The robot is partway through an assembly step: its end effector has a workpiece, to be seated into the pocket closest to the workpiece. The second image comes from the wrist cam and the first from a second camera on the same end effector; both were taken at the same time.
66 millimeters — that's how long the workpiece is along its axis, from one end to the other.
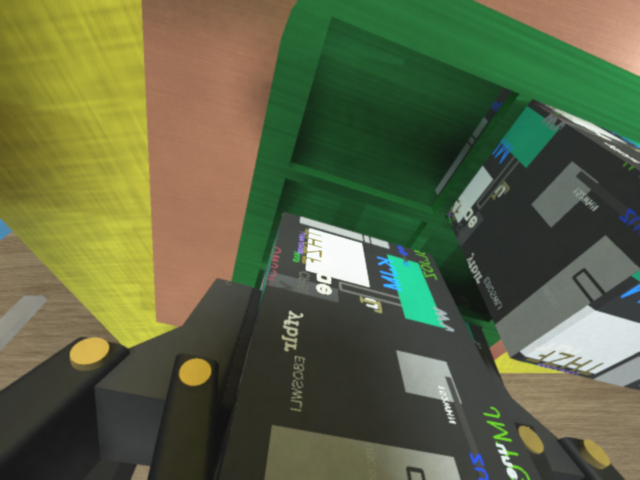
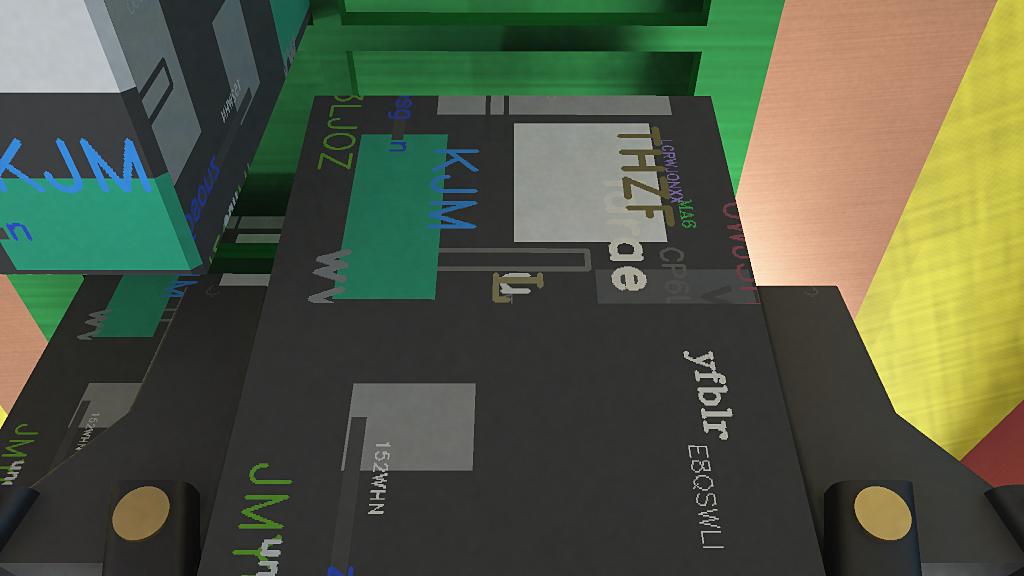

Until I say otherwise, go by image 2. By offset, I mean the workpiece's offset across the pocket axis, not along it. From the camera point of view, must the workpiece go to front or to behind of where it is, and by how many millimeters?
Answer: To behind, 3.4 mm

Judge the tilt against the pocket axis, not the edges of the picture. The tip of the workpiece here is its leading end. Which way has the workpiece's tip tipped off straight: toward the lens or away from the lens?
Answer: Toward the lens, by 7.4°.

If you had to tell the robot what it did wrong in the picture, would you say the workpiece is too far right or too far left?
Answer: I'd say it's too far left.
